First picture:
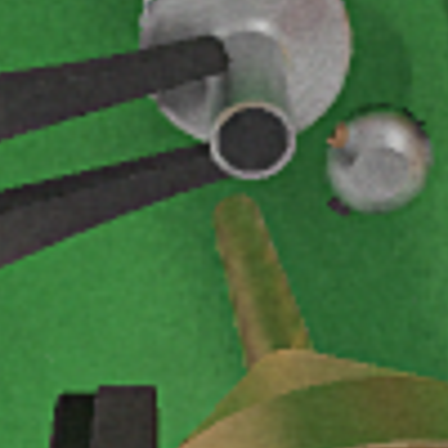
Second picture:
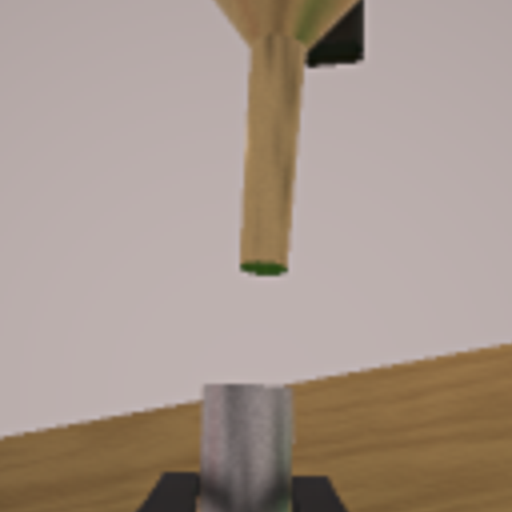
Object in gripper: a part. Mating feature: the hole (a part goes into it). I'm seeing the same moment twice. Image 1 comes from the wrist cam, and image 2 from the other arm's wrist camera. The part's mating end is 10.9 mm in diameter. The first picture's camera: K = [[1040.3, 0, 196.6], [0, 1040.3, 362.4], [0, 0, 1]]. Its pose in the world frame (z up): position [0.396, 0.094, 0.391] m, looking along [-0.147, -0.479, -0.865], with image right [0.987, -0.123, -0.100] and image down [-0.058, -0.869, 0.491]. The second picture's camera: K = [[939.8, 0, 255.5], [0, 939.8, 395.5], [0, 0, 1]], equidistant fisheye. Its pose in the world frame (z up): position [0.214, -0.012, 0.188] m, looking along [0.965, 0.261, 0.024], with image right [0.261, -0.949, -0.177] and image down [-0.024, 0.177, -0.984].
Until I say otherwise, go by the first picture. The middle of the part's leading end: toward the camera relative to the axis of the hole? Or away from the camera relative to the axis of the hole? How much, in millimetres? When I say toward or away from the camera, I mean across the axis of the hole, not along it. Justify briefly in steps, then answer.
The first picture: tip at (235, 215), hole at (252, 140)
The second picture: tip at (263, 268), hole at (248, 386)
Let g be the gap along the axis, d the offset away from the first picture's camera, and s the offset to the right in the first picture
s ≈ -4.1 mm
In the first picture it looks 12.9 mm out along the axis: 0.47 g + 0.88 d + 0.02 s = 12.9
In the second picture it looks 21.4 mm out along the axis: 1.0 g + 0.02 d - 0.05 s = 21.4
Solving: g = 21.1 mm, d = 3.5 mm
=> Away, 3.5 mm
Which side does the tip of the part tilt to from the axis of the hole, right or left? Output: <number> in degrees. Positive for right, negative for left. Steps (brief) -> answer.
Tip at (235, 215)
50 mm back along its center line: (291, 395)
If it were straight, that would be at (245, 402)
The difference has a component of 46.0 px right
At about 6.95 px/mm, that's 46.0 / 6.95 = 6.6 mm
Its back end leans asin(6.6 / 50) = 8° that way, so its tip points left
=> -8
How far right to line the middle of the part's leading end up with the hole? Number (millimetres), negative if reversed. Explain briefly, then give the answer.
Tip at (235, 215), hole at (252, 140)
Gap along the axis ≈ 21.1 mm
Pushed straight in, it lands at (232, 158)
Its miss has a component of 21.1 px left
Scale that way ≈ 5.13 px/mm
Offset = 21.1 / 5.13 = 4.1 mm
=> +4.1
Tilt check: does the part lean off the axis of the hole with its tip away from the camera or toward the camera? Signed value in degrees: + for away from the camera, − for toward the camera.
0
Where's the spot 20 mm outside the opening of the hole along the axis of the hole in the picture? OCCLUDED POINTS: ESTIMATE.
(257, 194)
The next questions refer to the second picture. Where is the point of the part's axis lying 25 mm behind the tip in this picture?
(271, 143)
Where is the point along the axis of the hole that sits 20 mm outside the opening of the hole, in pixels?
(252, 279)
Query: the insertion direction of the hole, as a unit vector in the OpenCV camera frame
[-0.03, 1.00, -0.04]
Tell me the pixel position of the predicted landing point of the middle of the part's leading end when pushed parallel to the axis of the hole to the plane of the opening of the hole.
(259, 385)
